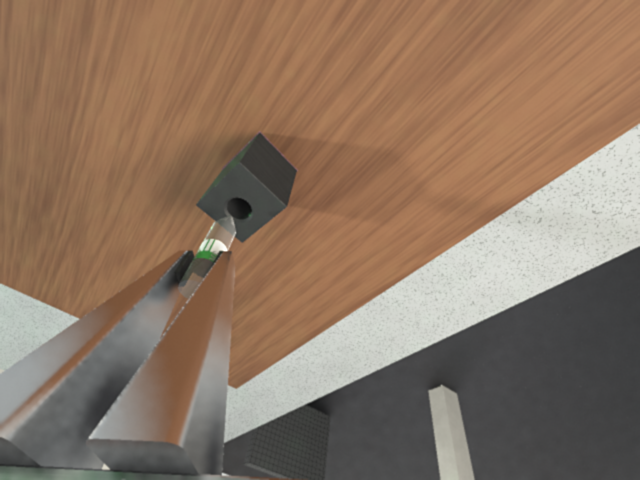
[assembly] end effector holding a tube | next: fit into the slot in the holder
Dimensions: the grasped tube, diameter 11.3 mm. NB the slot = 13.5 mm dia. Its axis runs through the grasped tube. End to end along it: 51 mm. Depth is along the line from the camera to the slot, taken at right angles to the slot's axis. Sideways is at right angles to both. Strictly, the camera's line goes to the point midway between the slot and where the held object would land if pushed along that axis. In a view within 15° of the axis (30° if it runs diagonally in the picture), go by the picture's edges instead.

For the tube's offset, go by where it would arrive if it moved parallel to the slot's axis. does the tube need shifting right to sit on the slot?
yes
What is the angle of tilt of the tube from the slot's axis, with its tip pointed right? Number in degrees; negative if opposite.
-0.9
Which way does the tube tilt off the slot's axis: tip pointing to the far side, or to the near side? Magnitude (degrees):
1.4 degrees to the near side
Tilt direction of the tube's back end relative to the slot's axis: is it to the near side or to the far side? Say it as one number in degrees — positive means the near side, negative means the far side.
-1.4
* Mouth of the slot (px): [238, 210]
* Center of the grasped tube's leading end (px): [230, 218]
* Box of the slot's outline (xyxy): [226, 198, 251, 220]
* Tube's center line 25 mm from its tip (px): [214, 248]
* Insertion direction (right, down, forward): [0.05, -0.58, 0.81]
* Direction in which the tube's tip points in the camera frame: [0.05, -0.60, 0.80]
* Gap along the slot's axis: 9.3 mm
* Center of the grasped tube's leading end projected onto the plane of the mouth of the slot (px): [234, 208]
